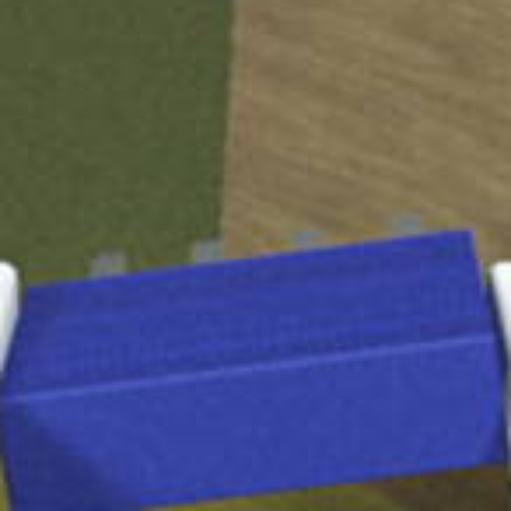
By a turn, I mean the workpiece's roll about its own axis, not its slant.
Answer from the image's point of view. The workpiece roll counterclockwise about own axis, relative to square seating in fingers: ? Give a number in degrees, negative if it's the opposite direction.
8
